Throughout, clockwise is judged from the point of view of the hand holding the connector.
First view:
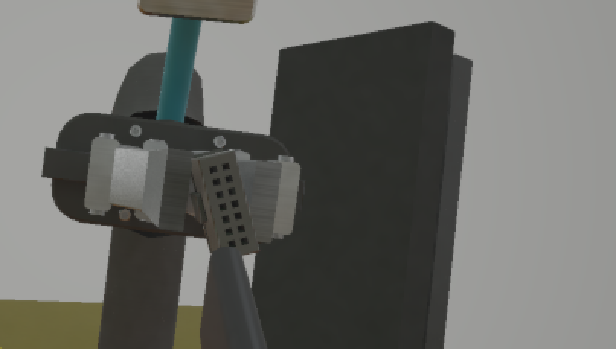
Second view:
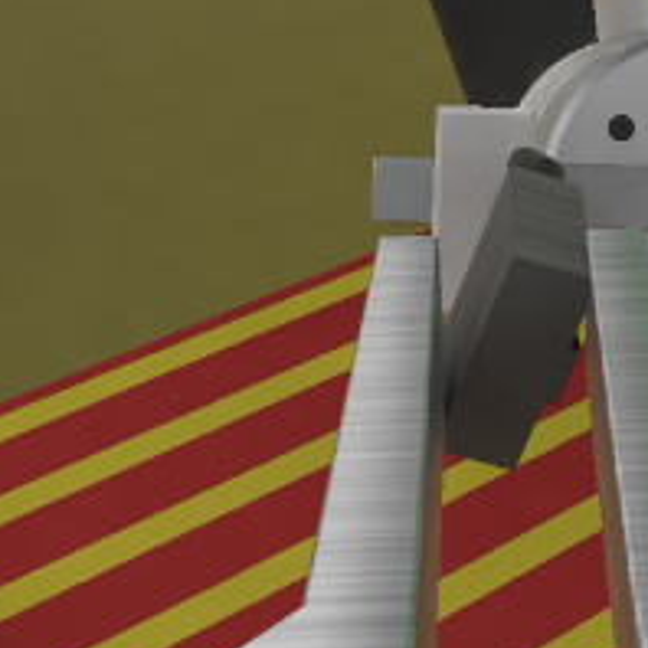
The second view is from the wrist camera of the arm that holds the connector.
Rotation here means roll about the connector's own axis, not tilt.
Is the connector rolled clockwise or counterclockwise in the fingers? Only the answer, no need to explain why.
Clockwise
